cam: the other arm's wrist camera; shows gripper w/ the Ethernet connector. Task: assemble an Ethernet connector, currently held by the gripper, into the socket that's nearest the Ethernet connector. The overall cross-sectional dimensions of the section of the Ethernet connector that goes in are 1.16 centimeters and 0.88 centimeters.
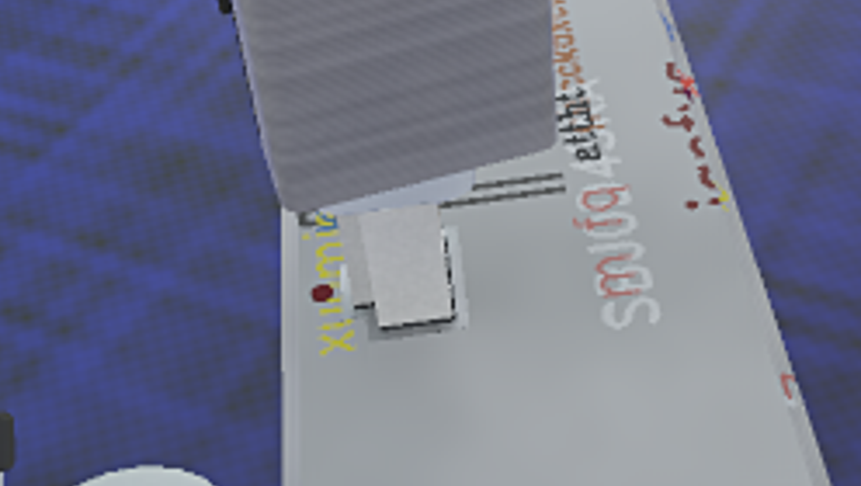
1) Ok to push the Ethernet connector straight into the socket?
Yes. It's lined up and straight, so guide it straight in.
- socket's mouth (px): (414,282)
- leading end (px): (412,280)
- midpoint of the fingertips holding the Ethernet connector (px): (366,41)
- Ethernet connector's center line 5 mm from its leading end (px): (405,239)
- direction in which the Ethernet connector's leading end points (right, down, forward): [0.08, 0.80, 0.60]

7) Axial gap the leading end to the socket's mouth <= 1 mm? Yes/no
yes
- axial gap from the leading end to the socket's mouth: 0.3 mm
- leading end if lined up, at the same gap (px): (413,279)
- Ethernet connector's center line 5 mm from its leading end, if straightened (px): (405,239)
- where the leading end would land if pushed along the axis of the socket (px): (412,283)
